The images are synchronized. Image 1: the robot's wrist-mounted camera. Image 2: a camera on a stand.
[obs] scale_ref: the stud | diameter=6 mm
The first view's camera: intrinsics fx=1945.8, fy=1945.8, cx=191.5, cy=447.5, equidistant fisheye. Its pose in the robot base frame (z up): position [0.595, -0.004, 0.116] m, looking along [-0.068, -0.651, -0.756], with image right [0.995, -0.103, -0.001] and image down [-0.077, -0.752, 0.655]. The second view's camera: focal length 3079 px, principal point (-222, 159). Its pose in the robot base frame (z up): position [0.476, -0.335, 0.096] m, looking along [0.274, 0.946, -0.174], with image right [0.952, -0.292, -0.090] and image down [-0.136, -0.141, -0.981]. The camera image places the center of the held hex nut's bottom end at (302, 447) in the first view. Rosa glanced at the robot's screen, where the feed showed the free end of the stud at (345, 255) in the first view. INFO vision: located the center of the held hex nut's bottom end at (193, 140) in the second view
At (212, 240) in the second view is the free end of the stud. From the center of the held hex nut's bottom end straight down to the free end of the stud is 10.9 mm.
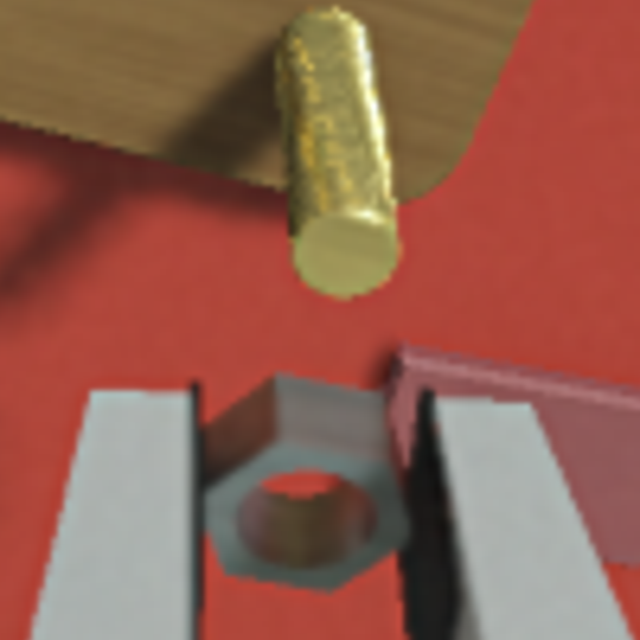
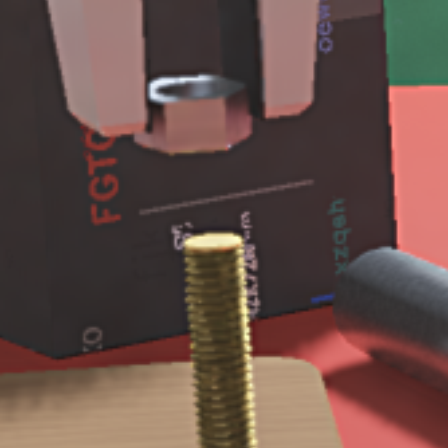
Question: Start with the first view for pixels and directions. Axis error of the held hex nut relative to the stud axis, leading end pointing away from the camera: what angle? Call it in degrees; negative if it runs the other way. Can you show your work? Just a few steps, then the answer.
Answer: If it were straight, the held hex nut would be seen about 41° from end-on
It's seen about 45° from end-on
Its back end leans 45 - 41 = 4° further from the camera, so its leading end points nearer to the camera
Final answer: -4
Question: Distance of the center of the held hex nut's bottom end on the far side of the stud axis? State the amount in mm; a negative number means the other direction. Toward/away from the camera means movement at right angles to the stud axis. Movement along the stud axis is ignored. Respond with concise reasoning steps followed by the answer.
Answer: The first view: leading end at (302, 447), stud at (345, 255)
The second view: leading end at (193, 140), stud at (212, 240)
Let g be the gap along the axis, d the offset away from the first view's camera, and s the offset to the right in the first view
s ≈ -3.1 mm
In the first view it looks 9.3 mm out along the axis: 0.58 g + 0.81 d + 0.02 s = 9.3
In the second view it looks 9.6 mm out along the axis: 0.98 g - 0.19 d + 0.09 s = 9.6
Solving: g = 10.8 mm, d = 3.8 mm
Final answer: 3.8
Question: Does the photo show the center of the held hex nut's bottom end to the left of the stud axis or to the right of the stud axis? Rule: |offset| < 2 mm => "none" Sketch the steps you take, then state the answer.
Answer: Leading end at (302, 447), stud at (345, 255)
Gap along the axis ≈ 10.9 mm
Pushed straight on, it lands at (293, 316)
Its miss has a component of 56.8 px to the left
Scale that way ≈ 18.53 px/mm
Offset = 56.8 / 18.53 = 3.1 mm
Final answer: Left
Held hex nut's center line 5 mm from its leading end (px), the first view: (305, 519)
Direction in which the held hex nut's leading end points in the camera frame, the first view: [0.01, -0.70, 0.71]
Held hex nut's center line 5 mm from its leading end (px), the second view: (190, 89)
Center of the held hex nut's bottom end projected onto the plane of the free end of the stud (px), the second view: (200, 251)
